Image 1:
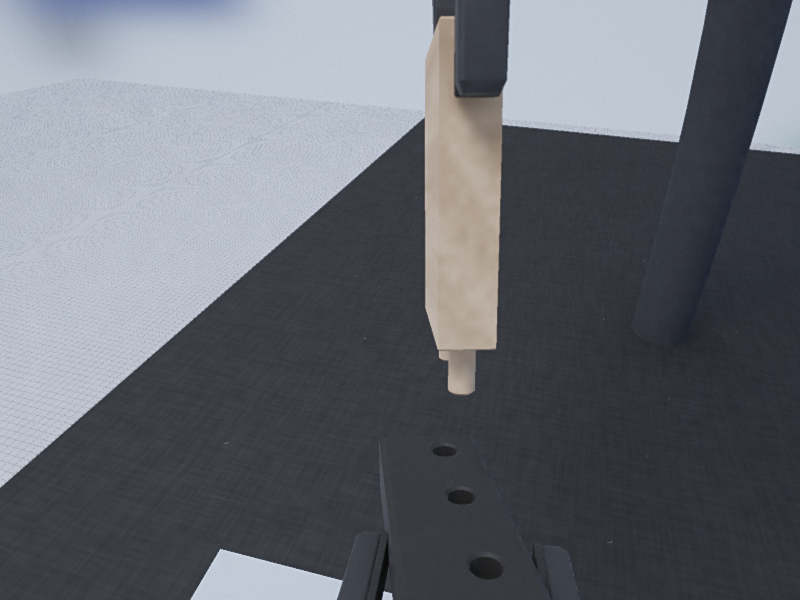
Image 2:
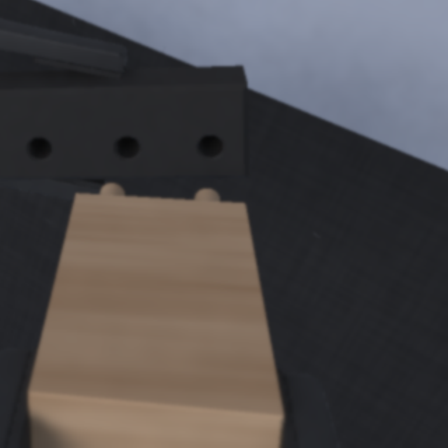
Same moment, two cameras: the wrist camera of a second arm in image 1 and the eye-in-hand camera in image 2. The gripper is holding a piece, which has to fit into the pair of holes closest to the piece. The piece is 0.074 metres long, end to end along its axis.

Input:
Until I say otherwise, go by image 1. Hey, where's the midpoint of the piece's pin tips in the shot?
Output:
[455, 373]

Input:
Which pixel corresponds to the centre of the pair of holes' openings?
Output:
[452, 470]

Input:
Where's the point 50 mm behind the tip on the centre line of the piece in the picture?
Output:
[457, 157]

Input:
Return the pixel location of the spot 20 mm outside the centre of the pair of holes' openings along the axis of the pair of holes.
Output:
[452, 396]

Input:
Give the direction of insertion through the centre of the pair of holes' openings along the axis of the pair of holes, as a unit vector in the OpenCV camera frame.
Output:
[0.01, 0.98, 0.22]

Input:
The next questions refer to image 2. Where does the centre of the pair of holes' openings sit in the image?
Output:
[168, 147]

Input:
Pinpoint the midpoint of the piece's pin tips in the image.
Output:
[159, 195]

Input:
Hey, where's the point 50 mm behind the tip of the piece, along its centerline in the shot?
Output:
[155, 332]

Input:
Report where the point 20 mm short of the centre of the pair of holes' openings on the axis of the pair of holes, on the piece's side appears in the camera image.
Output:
[168, 182]

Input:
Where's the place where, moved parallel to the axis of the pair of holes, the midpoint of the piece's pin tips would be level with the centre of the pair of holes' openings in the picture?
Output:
[160, 148]

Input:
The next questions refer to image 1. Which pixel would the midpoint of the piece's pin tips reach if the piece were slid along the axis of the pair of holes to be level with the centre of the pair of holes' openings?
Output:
[454, 474]

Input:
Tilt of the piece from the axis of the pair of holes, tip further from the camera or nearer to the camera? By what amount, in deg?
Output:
0°

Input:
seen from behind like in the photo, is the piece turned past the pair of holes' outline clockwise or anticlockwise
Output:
clockwise

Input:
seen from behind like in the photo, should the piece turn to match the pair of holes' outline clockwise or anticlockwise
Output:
anticlockwise

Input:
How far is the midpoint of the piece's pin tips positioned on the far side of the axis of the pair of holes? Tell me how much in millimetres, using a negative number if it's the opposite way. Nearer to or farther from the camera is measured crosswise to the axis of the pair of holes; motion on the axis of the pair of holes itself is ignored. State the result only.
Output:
-2.1

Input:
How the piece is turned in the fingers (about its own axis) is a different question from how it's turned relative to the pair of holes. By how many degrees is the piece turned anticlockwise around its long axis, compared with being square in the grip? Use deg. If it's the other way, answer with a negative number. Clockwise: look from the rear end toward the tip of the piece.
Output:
0

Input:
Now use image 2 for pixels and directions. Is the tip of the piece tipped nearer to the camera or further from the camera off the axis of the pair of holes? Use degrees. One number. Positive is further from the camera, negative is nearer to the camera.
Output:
0
